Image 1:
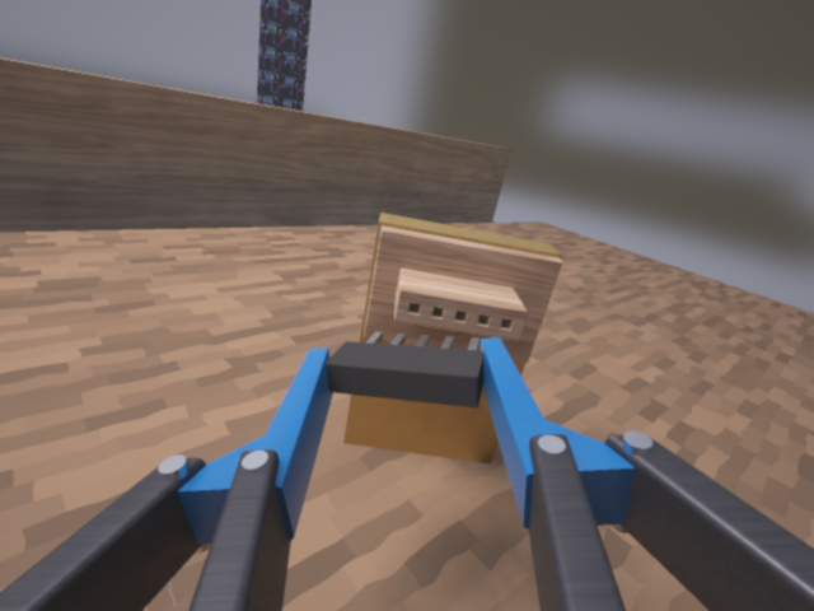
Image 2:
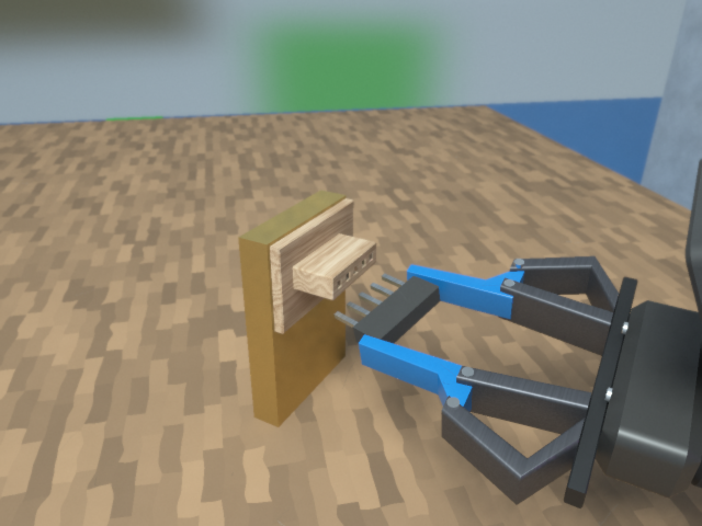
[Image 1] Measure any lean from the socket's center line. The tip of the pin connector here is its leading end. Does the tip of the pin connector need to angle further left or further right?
Further left

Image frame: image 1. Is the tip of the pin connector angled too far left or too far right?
Too far right

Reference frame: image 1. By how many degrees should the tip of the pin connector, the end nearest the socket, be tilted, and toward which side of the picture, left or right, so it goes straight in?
15° to the left

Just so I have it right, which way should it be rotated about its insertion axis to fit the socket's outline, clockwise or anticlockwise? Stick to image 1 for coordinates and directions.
Clockwise

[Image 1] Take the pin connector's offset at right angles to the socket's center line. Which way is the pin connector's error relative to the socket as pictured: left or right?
Left

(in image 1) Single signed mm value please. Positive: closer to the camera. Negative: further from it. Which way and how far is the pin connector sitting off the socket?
-1.2

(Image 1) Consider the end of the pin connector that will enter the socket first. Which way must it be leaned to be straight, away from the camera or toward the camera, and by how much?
Toward the camera, 7°
